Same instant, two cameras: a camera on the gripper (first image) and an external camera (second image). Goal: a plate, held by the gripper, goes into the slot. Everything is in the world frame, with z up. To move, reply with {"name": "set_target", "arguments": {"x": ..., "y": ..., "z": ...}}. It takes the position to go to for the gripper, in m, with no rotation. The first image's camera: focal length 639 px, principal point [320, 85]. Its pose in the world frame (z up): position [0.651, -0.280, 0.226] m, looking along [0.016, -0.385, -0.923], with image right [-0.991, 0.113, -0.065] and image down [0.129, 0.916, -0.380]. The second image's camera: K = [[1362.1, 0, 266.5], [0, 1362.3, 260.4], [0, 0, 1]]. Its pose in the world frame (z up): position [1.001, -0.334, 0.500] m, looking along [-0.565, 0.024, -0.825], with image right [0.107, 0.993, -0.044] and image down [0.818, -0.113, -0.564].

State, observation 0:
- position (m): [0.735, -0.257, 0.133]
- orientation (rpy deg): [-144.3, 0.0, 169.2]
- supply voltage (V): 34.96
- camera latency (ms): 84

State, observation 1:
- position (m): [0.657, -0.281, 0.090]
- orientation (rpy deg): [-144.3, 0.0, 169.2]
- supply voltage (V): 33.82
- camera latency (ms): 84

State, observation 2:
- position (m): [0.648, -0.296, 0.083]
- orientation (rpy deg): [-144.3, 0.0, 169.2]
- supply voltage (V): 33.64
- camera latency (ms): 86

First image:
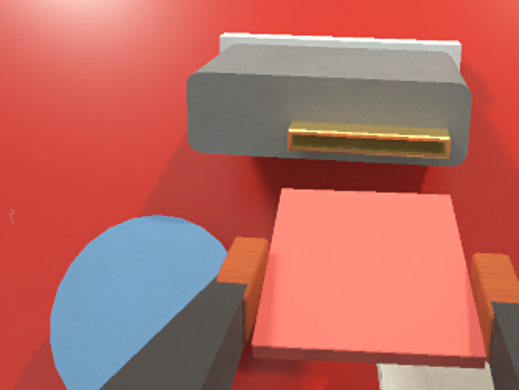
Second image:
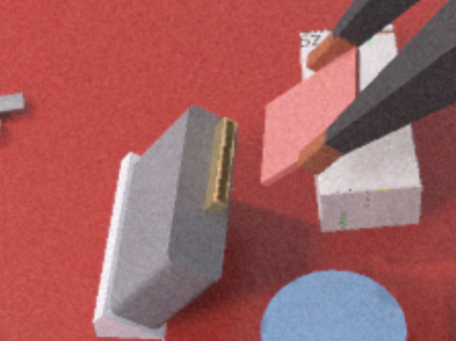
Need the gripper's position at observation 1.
[0.657, -0.281, 0.090]
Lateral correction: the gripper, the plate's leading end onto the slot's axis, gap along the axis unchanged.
{"name": "set_target", "arguments": {"x": 0.647, "y": -0.302, "z": 0.087}}
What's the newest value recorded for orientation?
[-144.3, 0.0, 169.2]
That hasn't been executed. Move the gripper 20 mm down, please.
{"name": "set_target", "arguments": {"x": 0.648, "y": -0.296, "z": 0.063}}
